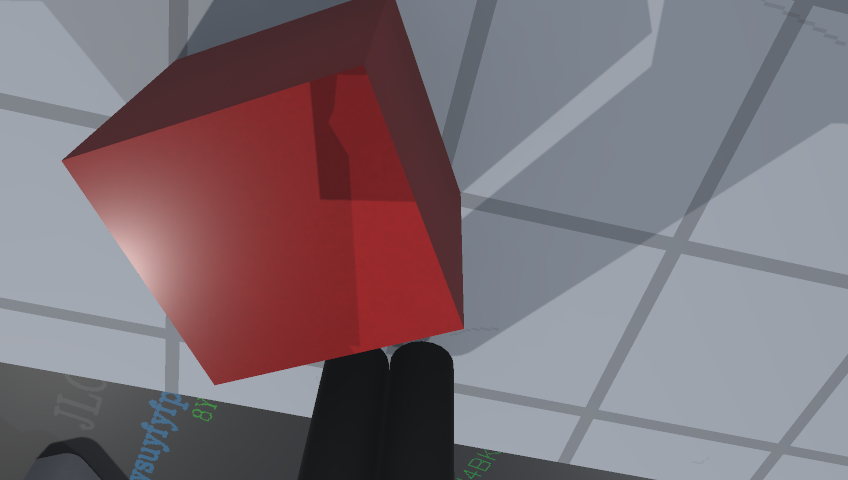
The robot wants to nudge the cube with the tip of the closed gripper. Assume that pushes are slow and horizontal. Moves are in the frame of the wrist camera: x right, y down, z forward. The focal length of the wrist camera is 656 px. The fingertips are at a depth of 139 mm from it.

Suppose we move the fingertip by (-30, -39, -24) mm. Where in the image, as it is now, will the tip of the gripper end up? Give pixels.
(213, 178)

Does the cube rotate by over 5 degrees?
Yes

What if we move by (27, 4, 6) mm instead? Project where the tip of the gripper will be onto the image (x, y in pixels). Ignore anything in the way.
(514, 384)
